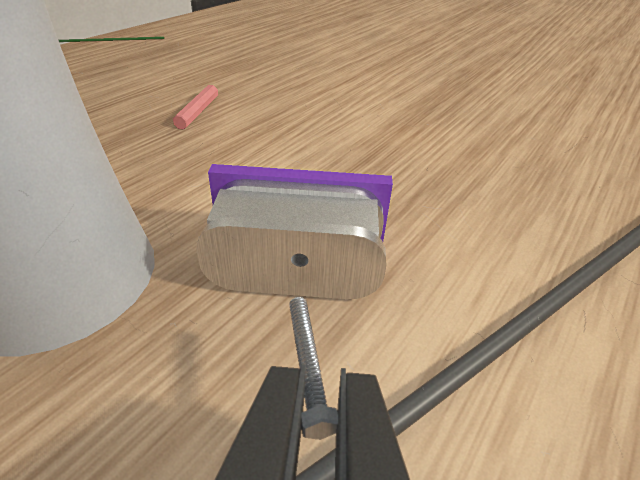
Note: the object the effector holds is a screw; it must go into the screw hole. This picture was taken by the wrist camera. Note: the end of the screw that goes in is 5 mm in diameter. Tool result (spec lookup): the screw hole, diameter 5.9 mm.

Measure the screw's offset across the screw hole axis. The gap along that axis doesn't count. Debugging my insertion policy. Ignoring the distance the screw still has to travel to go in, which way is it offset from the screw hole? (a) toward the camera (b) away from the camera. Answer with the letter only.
a

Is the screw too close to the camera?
Yes.

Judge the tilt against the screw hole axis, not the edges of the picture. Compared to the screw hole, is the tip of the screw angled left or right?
Left.

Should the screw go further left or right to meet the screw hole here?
left
